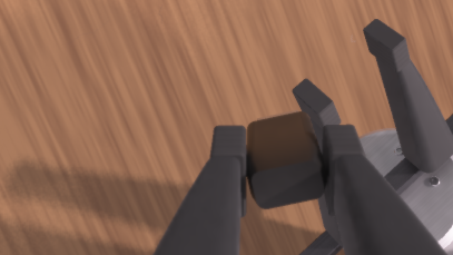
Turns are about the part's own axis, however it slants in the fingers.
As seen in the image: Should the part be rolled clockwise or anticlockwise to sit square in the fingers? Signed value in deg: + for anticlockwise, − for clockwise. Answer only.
-12
